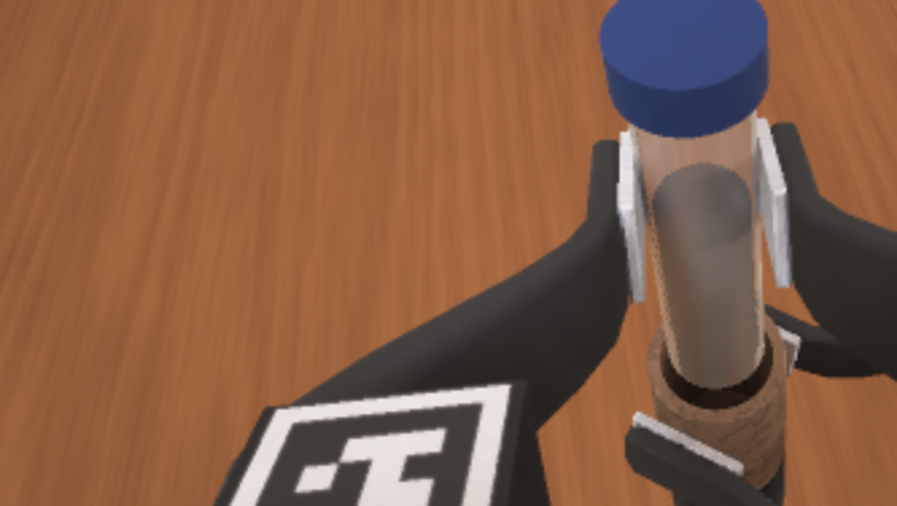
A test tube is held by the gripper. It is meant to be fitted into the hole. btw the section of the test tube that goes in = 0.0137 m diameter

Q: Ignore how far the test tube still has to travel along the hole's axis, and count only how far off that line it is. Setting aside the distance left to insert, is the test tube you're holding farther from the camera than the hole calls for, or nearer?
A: Nearer
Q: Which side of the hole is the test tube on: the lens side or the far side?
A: the lens side
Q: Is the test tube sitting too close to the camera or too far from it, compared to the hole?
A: Too close
